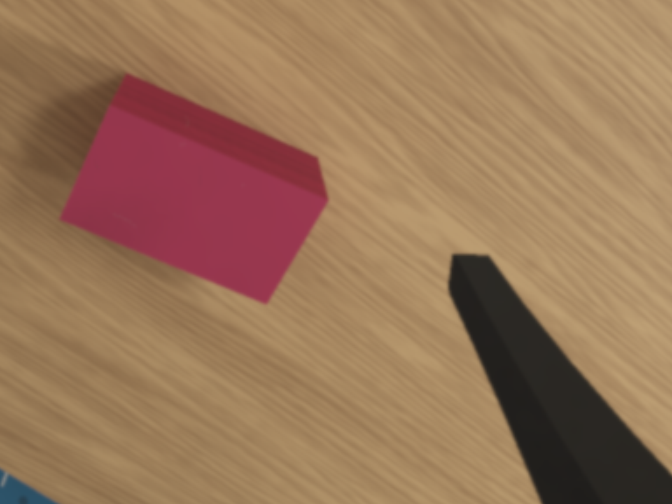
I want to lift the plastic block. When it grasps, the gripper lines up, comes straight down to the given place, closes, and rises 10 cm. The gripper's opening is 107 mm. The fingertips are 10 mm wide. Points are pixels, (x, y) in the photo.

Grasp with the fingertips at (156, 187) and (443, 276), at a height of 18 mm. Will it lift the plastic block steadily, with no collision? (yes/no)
no
